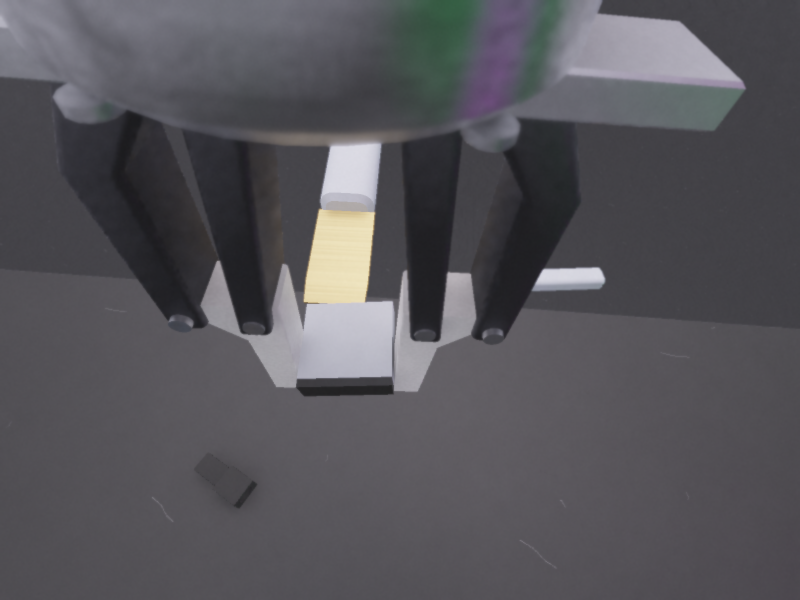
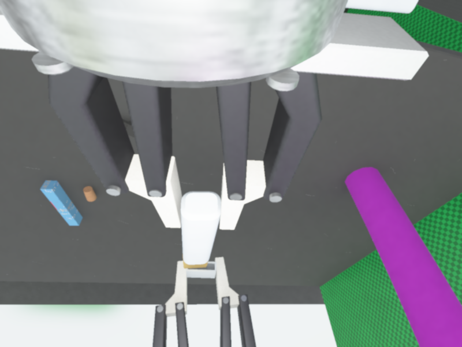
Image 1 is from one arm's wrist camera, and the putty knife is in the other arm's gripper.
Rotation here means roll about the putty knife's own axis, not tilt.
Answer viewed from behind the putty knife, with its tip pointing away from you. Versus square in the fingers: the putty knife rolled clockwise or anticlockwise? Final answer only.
Anticlockwise
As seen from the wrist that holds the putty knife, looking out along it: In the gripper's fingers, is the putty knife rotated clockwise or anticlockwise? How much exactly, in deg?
Anticlockwise, 5.3°
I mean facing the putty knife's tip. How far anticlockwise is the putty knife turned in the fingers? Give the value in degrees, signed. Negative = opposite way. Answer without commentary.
-5.3
